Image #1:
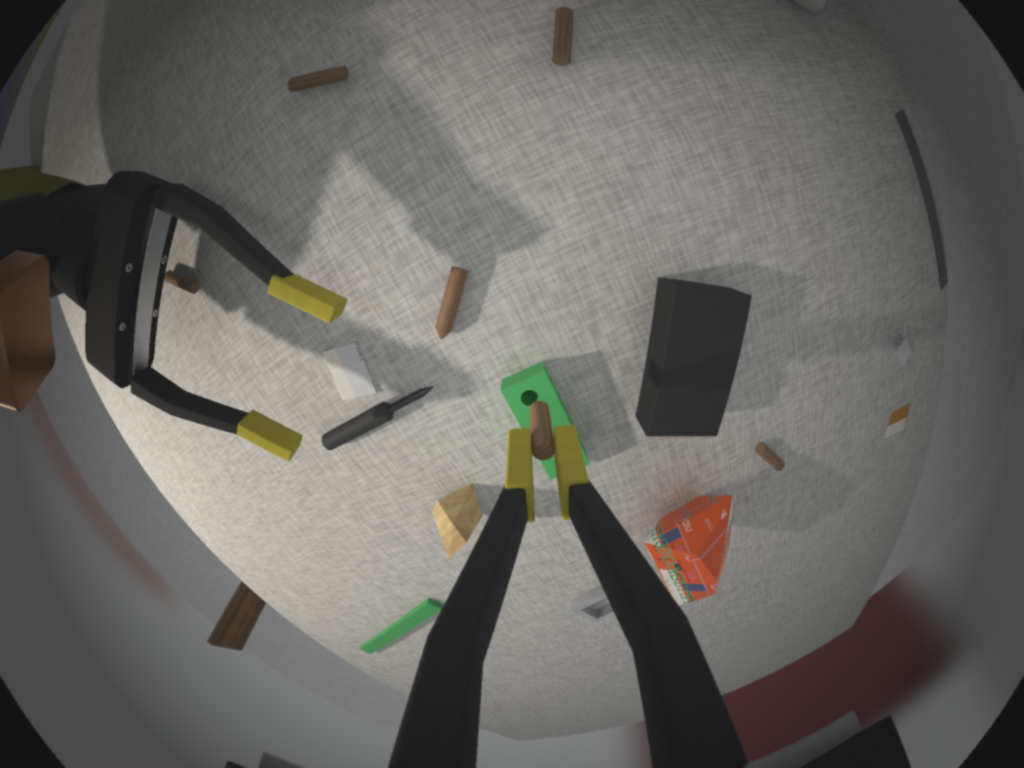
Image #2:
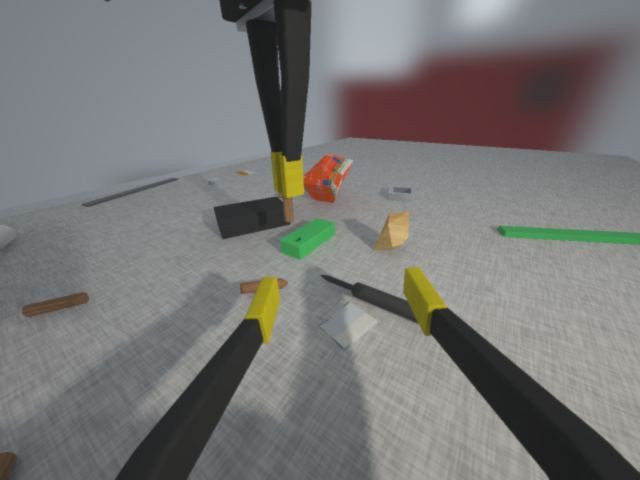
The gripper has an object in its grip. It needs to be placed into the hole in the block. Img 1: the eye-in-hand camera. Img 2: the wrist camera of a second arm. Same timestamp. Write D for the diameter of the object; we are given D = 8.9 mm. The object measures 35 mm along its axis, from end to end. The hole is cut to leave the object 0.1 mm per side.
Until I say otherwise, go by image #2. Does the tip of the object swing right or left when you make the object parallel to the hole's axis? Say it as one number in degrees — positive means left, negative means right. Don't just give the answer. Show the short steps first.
Tip at [289, 220]
20 mm back along its center line: [287, 200]
If it were straight, that would be at [287, 200]
The difference has a component of 0.0 px left
At about 1.12 px/mm, that's 0.0 / 1.12 = 0.0 mm
Its rear end leans asin(0.0 / 20) = 0° that way
So: 0
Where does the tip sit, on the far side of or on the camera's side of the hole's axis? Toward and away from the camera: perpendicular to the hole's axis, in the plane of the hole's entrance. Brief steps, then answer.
Image #2: tip at [289, 220], hole at [296, 239]
Image #1: tip at [539, 408], hole at [529, 398]
Let g be the gap along the axis, d the offset away from image #2's camera, and s the offset to the right in image #2
s ≈ -5.5 mm
In image #2 it looks 18.1 mm out along the axis: 0.88 g + 0.48 d + 0.01 s = 18.1
In image #1 it looks 4.2 mm across the axis (right is positive): 0.91 d - 0.42 s = 4.2
Solving: g = 19.5 mm, d = 2.1 mm
So: far side
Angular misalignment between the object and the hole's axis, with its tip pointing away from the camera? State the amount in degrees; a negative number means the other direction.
0
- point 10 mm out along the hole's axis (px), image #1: [530, 407]
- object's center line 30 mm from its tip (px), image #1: [542, 445]
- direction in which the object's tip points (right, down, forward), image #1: [0.02, -0.41, 0.91]
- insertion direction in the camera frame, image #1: [0.02, -0.41, 0.91]
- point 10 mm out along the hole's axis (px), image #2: [295, 230]
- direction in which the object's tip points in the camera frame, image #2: [0.01, 0.87, 0.50]
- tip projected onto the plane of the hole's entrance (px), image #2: [290, 238]
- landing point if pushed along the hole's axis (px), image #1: [537, 390]
